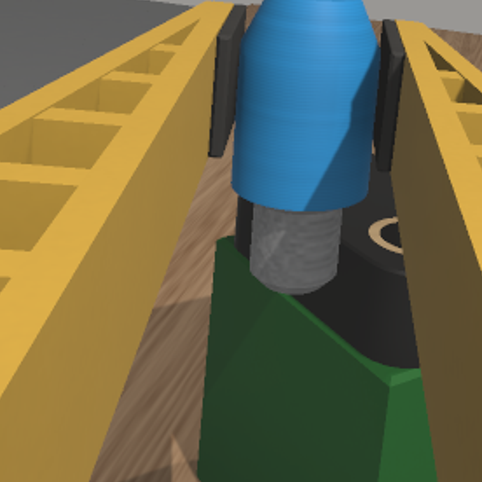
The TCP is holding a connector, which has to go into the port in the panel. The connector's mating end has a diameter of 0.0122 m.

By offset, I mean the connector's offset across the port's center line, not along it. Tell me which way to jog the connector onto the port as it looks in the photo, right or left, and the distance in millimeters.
Right, 18.2 millimeters

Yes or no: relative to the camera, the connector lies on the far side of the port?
No
